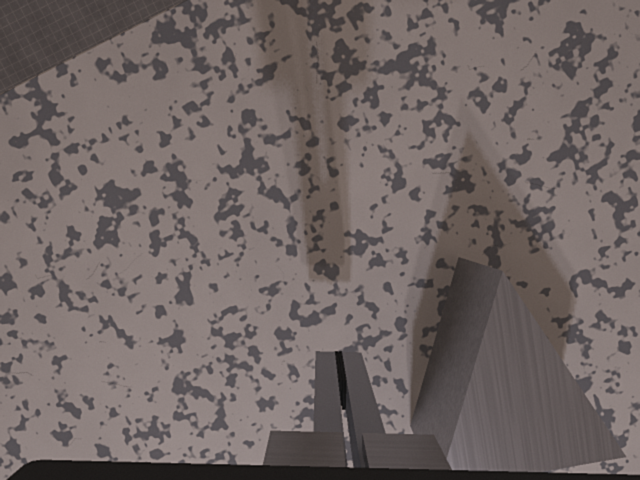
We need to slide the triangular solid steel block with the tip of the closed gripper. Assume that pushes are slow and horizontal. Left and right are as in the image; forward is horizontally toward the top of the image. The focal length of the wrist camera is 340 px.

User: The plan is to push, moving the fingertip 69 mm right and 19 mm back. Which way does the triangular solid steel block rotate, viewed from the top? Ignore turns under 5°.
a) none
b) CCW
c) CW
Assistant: b

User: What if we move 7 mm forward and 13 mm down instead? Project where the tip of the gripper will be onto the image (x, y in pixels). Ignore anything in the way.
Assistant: (336, 337)

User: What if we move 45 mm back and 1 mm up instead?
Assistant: (337, 461)

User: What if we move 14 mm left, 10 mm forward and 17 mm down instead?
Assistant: (307, 327)

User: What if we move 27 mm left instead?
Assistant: (277, 363)

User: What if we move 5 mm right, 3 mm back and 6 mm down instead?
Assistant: (348, 364)
